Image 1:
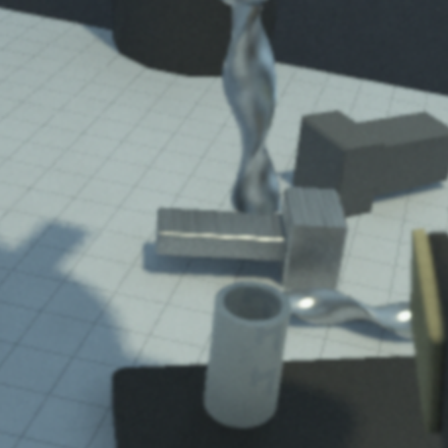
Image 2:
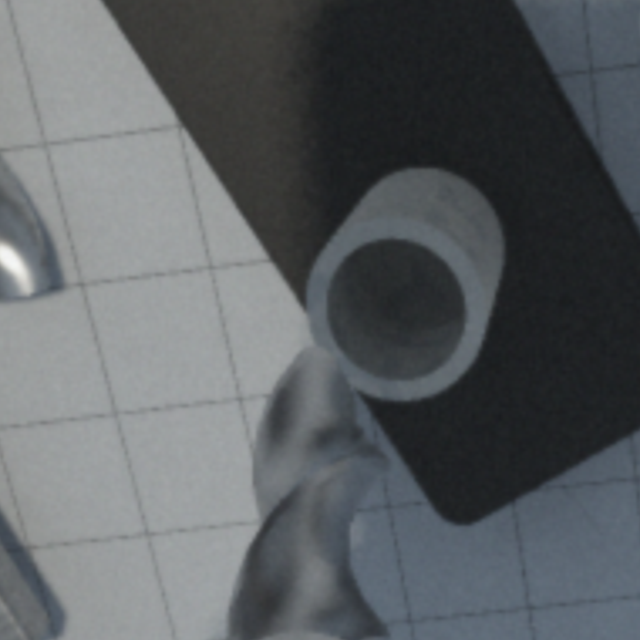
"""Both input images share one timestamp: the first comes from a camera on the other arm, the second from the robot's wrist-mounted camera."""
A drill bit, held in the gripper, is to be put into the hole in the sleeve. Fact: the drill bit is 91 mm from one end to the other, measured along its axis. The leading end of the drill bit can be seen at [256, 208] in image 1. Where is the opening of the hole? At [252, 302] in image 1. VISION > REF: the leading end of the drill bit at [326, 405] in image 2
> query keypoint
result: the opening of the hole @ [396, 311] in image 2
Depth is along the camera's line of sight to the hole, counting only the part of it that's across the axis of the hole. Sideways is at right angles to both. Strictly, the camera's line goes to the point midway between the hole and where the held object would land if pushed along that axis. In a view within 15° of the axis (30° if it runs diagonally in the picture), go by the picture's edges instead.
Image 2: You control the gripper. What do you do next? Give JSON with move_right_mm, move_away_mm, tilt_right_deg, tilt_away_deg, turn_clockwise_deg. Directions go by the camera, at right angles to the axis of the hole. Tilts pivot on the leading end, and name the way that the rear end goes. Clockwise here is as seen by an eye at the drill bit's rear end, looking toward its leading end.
{"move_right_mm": 1.7, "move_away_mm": -4.8, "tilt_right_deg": -9, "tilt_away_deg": -3, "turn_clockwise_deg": 0}
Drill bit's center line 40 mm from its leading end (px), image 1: [247, 45]
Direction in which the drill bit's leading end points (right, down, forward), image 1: [0.01, 0.80, 0.60]
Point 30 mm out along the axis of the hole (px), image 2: [356, 390]
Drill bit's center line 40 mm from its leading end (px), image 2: [310, 622]
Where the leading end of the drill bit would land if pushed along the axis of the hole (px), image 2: [360, 343]
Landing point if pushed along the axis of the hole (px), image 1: [246, 290]
